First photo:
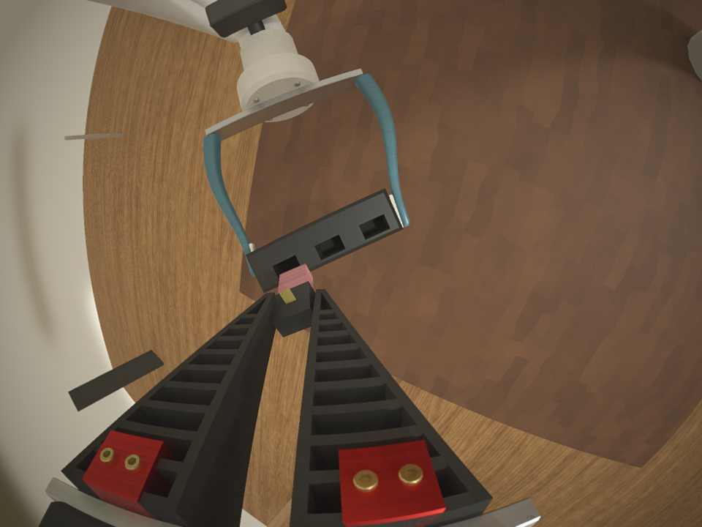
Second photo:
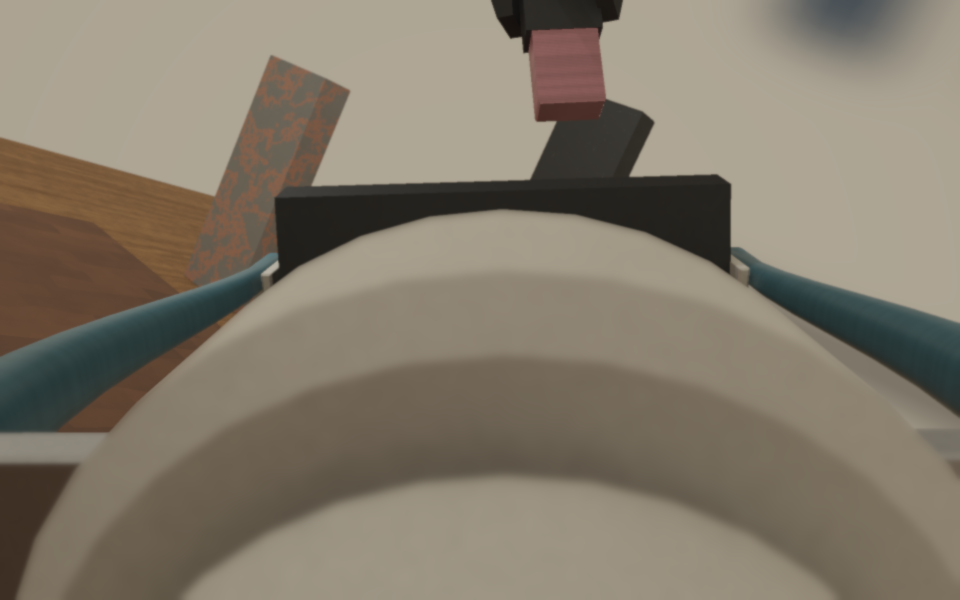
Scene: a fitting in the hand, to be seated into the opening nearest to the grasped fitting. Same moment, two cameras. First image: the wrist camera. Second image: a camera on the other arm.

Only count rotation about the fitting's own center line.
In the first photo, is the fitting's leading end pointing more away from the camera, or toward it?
Away

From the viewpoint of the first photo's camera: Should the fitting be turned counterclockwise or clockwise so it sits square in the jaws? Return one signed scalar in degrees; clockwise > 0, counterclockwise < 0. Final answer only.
19
